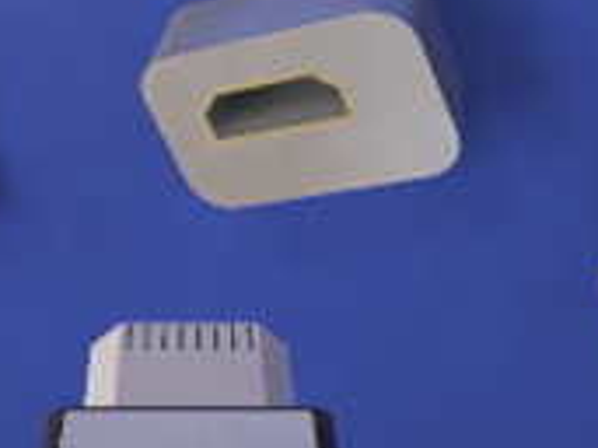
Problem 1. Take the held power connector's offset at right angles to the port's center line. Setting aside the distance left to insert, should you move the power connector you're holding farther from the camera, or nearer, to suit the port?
Farther
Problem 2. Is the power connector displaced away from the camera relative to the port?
No
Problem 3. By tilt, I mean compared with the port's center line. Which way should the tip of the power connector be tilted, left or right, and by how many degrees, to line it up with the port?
Right, 13 degrees
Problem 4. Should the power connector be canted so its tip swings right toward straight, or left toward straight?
Right
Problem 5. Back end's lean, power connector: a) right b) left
a
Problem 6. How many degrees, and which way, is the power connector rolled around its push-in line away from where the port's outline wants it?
24° clockwise.
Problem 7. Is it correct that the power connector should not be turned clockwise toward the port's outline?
Yes
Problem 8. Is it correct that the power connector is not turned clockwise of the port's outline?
No
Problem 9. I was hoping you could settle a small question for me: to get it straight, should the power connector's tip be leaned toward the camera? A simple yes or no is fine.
Yes
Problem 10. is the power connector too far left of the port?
yes
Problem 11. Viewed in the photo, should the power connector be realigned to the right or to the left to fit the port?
Right
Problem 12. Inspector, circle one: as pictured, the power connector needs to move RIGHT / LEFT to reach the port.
Right
